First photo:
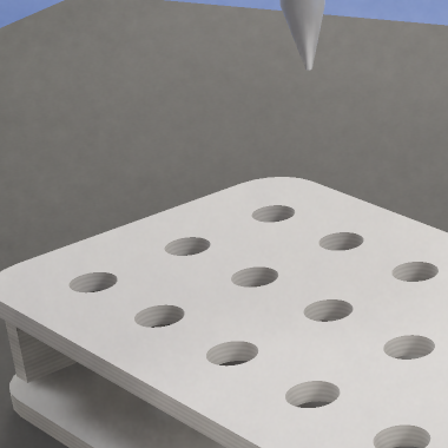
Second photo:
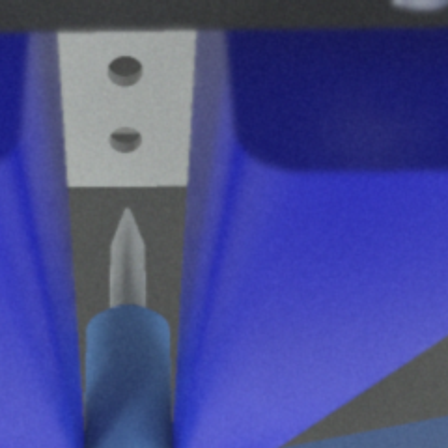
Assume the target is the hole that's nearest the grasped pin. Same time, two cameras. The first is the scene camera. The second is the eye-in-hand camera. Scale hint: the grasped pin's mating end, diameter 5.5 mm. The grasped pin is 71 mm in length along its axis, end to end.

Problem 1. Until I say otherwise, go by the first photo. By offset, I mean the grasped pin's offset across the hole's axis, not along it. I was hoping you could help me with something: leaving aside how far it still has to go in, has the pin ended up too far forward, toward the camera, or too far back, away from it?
back
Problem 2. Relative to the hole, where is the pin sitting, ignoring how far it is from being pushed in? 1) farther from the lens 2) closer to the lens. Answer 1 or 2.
1
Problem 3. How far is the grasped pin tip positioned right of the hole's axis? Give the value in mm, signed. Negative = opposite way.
0.4
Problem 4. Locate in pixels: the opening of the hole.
(328, 310)
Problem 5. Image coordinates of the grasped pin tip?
(308, 69)
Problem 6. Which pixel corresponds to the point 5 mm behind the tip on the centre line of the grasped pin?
(305, 29)
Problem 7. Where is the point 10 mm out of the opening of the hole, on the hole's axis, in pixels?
(321, 242)
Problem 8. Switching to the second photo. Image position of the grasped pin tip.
(127, 209)
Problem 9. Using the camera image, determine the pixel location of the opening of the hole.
(125, 71)
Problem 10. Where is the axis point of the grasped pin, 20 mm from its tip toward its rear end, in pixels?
(127, 306)
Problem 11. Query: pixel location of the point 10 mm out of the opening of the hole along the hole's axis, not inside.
(125, 109)
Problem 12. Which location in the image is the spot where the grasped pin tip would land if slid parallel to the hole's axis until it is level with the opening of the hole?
(126, 75)
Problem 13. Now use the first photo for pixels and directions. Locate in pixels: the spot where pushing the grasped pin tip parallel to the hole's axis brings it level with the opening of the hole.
(331, 307)
